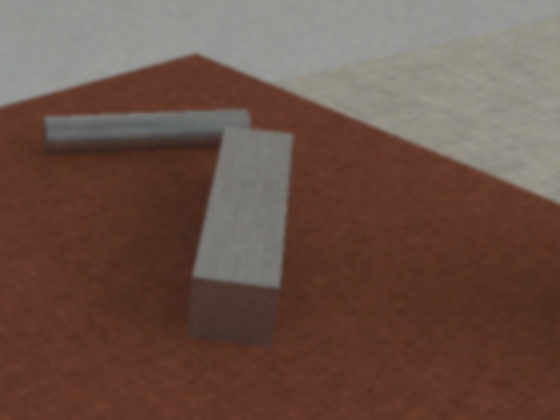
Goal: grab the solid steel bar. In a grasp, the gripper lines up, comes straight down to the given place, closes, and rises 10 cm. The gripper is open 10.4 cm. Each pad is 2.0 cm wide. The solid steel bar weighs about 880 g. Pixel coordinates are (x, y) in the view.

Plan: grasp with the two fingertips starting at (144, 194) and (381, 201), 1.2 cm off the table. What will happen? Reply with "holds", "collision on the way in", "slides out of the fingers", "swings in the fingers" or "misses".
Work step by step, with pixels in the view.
Way in: clear.
The fingers overlap it by 1.5 cm from their tips.
Width at the pads: 3.6 cm
Once gripped, the pads press on it about 15° from head-on.
Weight: about 880 g
Center of mass: (245, 224), 2.8 cm horizontally from the middle of where it's gripped
That's more twist than the pads can resist.
Answer: swings in the fingers
